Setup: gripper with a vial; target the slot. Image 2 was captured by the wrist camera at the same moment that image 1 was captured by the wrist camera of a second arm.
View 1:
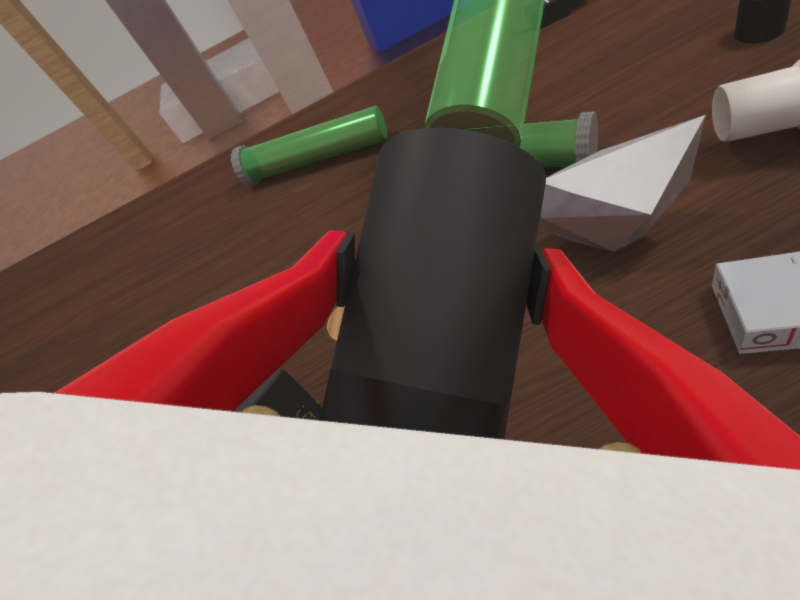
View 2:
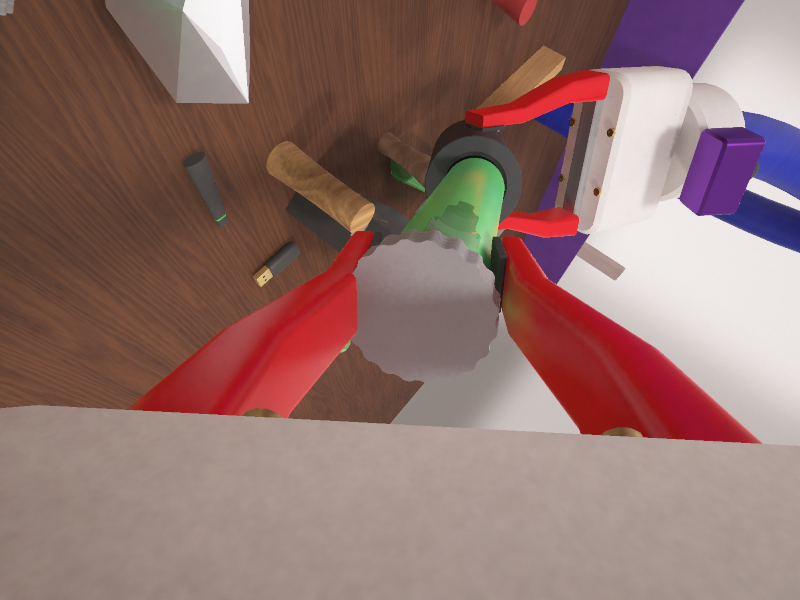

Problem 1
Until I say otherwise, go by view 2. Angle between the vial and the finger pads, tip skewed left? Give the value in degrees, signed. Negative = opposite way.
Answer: -9

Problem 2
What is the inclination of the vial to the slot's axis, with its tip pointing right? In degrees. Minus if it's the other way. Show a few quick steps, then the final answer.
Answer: Tip at (474, 188)
50 mm back along its center line: (461, 217)
If it were straight, that would be at (478, 220)
The difference has a component of 17.5 px left
At about 2.84 px/mm, that's 17.5 / 2.84 = 6.2 mm
Its back end leans asin(6.2 / 50) = 7° that way, so its tip points right
=> +7

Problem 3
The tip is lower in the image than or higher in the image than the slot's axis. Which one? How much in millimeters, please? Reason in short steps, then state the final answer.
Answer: Tip at (474, 188), slot at (472, 186)
Gap along the axis ≈ 9.1 mm
Pushed straight in, it lands at (473, 183)
Its miss has a component of 2.2 px toward the top of the picture
Scale that way ≈ 2.15 px/mm
Offset = 2.2 / 2.15 = 1.0 mm
=> Higher, 1.0 mm

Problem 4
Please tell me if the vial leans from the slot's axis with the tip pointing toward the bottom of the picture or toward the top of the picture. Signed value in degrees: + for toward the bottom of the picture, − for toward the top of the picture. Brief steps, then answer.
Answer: Tip at (474, 188)
50 mm back along its center line: (461, 217)
If it were straight, that would be at (478, 220)
The difference has a component of 1.8 px toward the top of the picture
At about 2.74 px/mm, that's 1.8 / 2.74 = 0.7 mm
Its back end leans asin(0.7 / 50) = 1° that way, so its tip points toward the bottom of the picture
=> +1

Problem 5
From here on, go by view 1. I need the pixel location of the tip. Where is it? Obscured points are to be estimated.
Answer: (470, 141)

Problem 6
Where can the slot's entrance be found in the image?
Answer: (461, 171)

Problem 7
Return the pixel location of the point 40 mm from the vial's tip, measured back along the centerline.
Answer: (493, 27)

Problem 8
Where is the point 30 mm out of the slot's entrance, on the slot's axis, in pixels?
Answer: (480, 73)

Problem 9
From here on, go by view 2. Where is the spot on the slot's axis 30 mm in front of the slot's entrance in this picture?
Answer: (475, 202)

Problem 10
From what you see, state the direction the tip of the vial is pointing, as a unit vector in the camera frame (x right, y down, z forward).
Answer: [0.21, -0.40, 0.89]

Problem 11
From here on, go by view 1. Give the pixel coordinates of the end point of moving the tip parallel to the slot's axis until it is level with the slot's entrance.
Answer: (464, 171)
